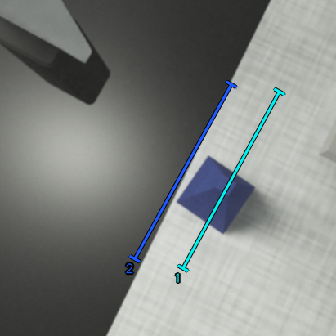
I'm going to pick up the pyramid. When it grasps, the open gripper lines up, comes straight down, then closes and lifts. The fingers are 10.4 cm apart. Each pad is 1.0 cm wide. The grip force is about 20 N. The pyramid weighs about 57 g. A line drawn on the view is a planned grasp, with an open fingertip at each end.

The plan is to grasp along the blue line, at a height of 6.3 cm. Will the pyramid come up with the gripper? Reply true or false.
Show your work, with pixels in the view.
Open fingertips: (134, 258) and (231, 84)
Way in: clear.
Between the pads: nothing. They close 0.8 cm to the side of it.
Answer: false
